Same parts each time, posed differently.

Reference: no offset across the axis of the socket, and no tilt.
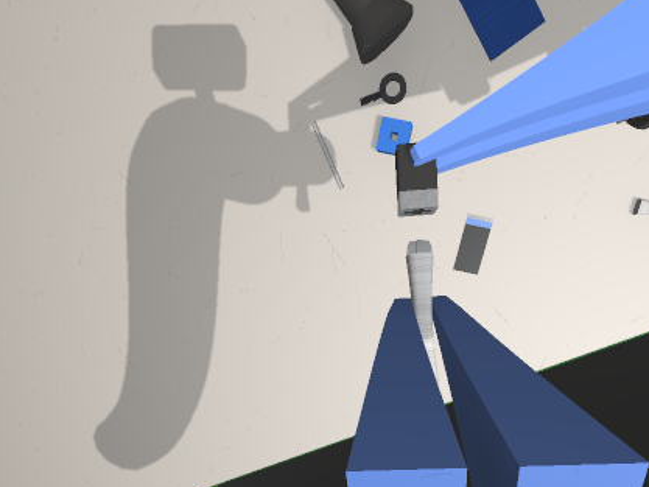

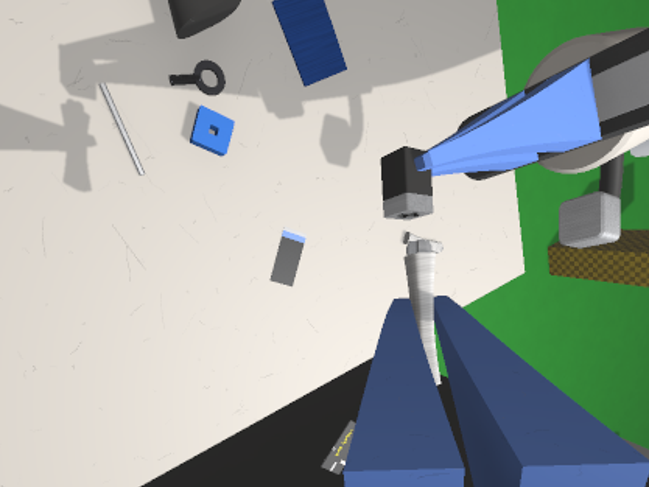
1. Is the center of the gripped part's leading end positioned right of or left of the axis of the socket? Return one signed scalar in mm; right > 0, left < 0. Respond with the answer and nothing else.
+4
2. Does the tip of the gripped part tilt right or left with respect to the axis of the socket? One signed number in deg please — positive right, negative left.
0
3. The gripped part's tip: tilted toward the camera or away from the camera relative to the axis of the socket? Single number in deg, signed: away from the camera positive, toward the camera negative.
0
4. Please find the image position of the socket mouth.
(408, 215)

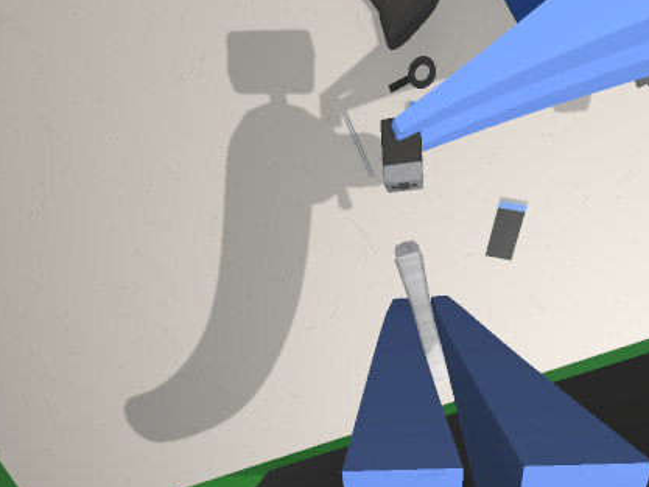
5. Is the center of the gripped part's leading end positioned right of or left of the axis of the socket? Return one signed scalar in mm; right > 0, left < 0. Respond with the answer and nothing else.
-1
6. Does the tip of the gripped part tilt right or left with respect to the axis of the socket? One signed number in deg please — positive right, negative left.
-12
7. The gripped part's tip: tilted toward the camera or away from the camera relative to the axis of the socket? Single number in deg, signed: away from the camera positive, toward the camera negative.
+1
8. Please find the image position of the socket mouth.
(404, 186)

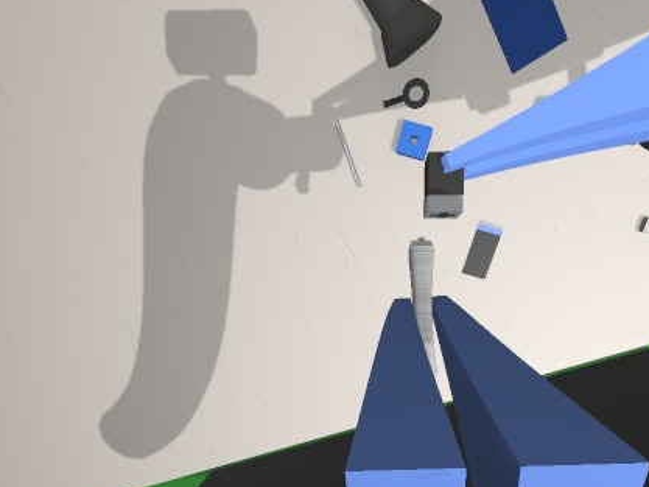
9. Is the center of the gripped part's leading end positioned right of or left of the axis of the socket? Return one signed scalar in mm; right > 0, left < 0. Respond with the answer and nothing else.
-9
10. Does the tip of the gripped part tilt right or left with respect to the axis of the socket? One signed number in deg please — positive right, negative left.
-2
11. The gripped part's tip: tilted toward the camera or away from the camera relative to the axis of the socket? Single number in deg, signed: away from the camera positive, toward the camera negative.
+19
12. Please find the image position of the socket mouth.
(442, 215)

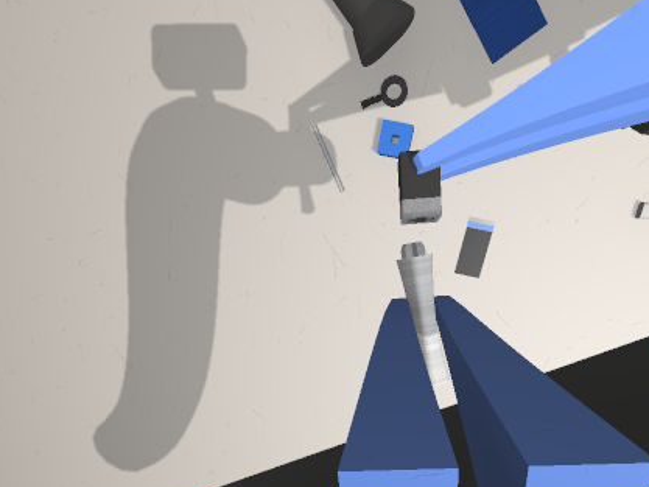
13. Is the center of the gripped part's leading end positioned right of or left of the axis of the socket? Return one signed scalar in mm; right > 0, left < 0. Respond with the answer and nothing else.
-4
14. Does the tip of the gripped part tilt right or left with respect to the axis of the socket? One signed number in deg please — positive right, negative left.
-6
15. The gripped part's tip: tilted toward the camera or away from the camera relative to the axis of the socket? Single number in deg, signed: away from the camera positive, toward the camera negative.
-6
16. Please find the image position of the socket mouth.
(420, 220)

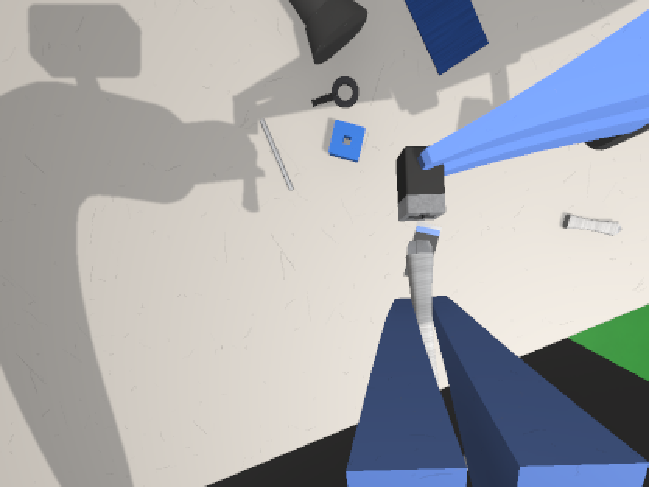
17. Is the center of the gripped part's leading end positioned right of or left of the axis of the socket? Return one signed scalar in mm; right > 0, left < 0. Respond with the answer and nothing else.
-1
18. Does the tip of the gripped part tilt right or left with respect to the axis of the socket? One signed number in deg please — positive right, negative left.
0
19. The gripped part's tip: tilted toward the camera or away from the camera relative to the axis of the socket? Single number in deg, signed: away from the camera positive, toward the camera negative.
0
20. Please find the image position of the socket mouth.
(421, 216)

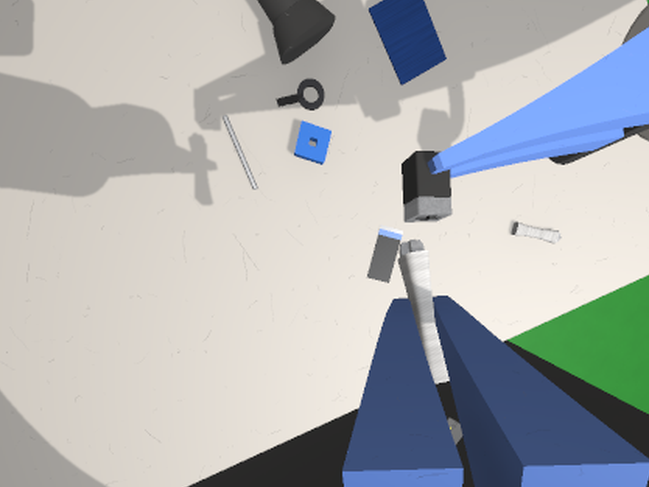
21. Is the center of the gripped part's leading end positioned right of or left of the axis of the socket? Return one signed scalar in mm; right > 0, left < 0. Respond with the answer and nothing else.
-7
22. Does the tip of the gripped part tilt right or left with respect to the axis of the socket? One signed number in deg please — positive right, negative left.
-7
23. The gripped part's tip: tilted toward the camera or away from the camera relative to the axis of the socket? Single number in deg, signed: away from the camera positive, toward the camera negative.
+3
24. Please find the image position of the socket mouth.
(427, 218)

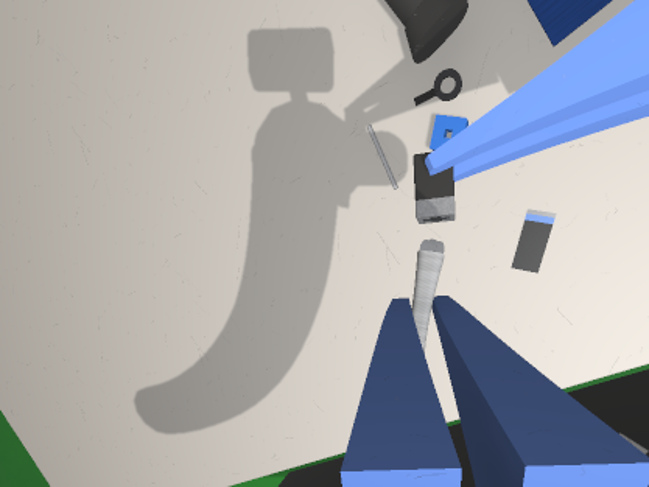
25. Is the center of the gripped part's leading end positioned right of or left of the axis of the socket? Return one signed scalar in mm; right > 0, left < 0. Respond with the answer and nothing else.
-1
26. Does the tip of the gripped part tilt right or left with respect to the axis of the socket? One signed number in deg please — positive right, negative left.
+12
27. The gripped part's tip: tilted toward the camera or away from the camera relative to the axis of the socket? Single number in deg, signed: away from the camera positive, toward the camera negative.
+5
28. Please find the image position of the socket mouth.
(436, 219)
